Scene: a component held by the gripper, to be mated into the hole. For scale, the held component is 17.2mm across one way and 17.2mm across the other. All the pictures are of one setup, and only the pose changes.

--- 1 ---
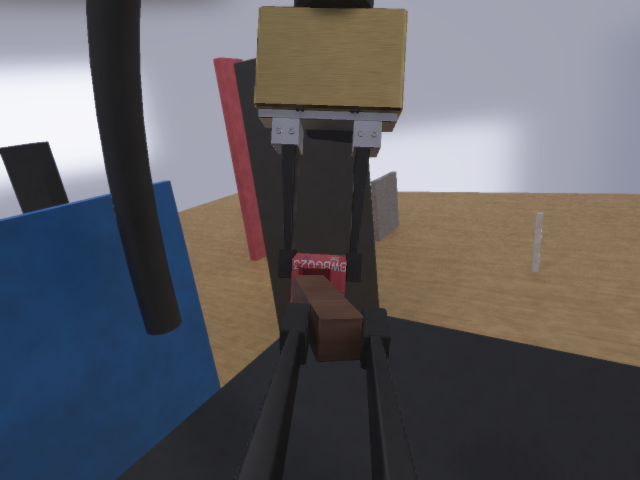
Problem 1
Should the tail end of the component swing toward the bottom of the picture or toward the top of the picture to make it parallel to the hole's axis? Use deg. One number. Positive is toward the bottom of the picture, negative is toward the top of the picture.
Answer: -1

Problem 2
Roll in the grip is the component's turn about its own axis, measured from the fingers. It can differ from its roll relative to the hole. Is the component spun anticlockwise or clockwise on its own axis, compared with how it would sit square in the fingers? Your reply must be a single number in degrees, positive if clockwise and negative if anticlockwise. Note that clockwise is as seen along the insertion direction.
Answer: 0

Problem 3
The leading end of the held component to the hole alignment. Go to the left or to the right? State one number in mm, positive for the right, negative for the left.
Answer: +2.5

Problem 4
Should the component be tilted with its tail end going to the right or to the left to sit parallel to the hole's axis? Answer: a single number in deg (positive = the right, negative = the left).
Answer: -15

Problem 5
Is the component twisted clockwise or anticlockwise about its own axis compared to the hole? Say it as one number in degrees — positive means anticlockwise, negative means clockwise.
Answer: 0

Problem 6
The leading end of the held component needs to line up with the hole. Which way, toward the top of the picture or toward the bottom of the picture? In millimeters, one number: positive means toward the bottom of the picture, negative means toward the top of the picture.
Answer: +0.2
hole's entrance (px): (313, 284)
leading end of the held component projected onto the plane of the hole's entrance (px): (309, 284)
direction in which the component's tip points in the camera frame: [-0.20, -0.12, 0.97]

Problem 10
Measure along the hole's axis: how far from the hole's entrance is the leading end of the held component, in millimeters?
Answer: Can't tell exactly when looking along the axis: about 0 to 16 mm. A side view would help.

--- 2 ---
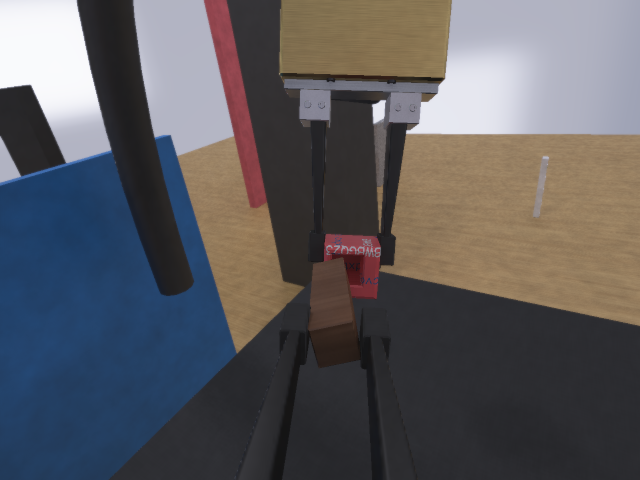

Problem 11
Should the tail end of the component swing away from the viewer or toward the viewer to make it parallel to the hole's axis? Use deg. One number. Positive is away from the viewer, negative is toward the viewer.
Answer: 0

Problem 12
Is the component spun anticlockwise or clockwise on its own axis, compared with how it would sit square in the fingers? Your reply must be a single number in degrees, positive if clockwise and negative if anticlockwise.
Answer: -16

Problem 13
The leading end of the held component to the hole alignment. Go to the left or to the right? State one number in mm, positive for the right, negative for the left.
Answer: +8.9

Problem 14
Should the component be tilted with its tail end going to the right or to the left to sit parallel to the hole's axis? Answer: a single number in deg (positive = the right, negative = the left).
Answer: -2

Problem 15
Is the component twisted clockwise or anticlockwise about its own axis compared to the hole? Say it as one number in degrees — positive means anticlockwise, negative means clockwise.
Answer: +16

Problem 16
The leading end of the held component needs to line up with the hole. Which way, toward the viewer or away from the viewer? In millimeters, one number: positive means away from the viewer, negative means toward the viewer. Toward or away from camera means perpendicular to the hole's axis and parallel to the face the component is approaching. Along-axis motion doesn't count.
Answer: +0.6
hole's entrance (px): (347, 270)
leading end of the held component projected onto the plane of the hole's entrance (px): (331, 269)
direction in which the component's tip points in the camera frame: [0.01, -0.27, 0.96]
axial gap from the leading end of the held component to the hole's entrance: 7.7 mm

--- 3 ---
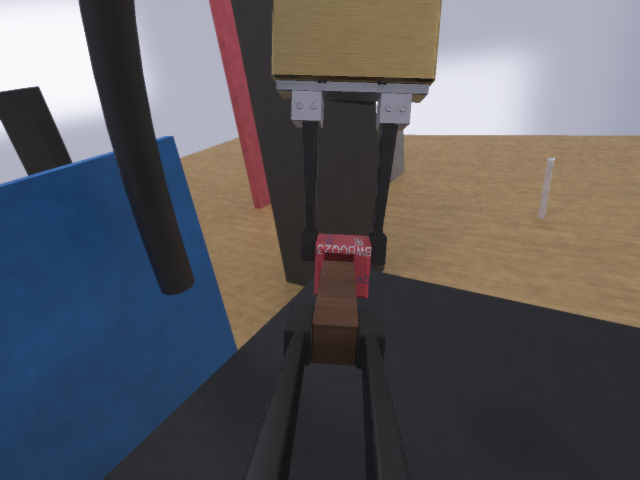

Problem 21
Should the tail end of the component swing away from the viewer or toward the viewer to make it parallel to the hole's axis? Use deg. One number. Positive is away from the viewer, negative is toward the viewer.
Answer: 0

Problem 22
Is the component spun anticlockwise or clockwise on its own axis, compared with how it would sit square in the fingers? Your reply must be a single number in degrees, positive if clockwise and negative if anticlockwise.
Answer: 0

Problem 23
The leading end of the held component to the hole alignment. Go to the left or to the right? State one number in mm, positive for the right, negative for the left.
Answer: 0.0

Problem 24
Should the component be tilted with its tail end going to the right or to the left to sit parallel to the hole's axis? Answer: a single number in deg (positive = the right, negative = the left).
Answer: 0

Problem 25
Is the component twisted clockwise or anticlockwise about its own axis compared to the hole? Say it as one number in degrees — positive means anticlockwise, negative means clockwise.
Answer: 0

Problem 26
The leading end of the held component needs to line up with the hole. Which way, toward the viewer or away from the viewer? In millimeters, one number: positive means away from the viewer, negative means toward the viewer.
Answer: 0.0
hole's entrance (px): (338, 269)
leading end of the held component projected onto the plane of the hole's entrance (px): (338, 269)
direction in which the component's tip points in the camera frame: [0.06, -0.26, 0.96]
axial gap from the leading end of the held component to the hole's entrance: 9.6 mm

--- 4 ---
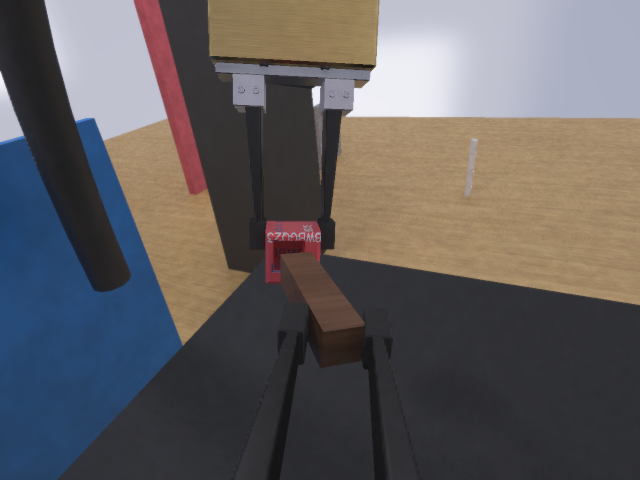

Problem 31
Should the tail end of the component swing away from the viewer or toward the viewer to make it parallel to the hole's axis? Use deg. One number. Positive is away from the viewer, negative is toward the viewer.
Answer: -4

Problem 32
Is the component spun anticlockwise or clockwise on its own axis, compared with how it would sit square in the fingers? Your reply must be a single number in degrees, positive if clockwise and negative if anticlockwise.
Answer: +1

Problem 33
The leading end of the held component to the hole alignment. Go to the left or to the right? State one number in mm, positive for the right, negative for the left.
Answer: -3.2

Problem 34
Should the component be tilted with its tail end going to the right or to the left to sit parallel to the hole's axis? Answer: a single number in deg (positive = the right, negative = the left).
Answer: -12

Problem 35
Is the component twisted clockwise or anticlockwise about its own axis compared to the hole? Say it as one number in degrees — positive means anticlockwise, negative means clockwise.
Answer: 0

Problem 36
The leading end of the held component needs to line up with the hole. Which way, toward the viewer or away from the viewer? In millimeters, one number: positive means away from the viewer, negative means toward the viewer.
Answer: -0.6
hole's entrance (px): (289, 256)
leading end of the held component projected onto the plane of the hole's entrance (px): (294, 257)
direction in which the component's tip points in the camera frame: [-0.30, -0.35, 0.89]
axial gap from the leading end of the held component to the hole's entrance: 15.3 mm

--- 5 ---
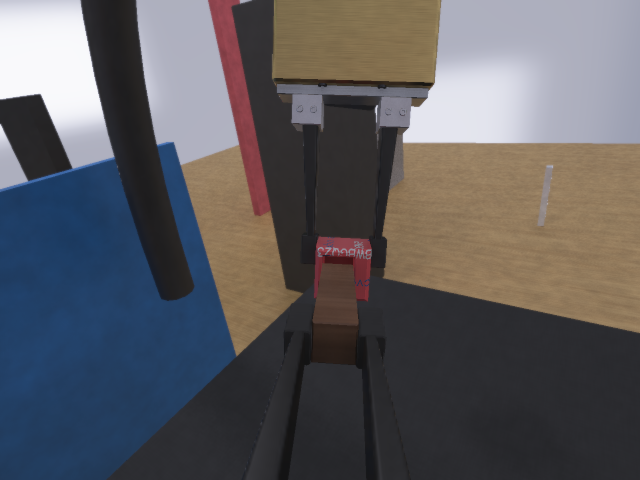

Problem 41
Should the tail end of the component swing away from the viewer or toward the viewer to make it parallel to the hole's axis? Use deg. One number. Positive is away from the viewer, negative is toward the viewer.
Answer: +1

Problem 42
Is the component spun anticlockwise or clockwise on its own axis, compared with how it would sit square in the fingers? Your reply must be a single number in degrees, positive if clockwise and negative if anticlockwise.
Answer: 0

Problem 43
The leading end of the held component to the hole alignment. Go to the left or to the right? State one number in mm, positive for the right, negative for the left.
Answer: +0.5

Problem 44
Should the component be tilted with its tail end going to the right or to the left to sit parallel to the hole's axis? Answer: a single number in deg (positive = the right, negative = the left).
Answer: 0

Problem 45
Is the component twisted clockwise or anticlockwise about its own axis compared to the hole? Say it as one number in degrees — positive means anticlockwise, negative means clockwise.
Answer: 0

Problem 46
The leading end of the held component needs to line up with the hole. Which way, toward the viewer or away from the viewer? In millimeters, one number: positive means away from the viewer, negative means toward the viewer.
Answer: -0.4
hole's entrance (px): (338, 272)
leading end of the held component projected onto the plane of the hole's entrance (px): (337, 272)
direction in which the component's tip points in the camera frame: [0.06, -0.23, 0.97]
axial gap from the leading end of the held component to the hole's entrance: 8.9 mm

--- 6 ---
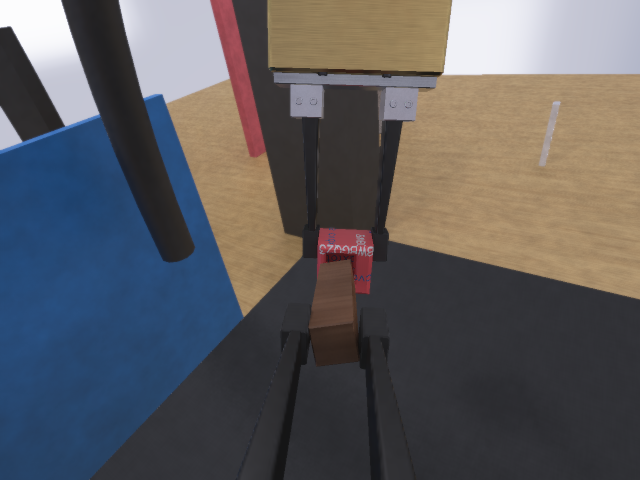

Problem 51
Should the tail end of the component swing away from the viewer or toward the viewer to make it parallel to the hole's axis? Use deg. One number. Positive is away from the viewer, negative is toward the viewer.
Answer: +8

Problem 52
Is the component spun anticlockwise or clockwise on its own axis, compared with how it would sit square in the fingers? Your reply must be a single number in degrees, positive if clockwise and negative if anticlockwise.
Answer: -12

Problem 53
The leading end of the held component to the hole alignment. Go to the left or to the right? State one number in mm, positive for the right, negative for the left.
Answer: +1.3

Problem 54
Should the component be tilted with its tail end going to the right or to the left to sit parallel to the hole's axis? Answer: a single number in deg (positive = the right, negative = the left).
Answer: +1

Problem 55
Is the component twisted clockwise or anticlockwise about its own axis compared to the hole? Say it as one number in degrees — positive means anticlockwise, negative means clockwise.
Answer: +12

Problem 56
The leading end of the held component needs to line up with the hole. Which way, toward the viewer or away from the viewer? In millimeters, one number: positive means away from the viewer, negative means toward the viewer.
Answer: +1.8
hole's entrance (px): (340, 268)
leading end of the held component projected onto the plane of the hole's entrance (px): (338, 265)
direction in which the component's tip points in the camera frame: [0.06, -0.26, 0.96]
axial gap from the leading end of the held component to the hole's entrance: 11.5 mm
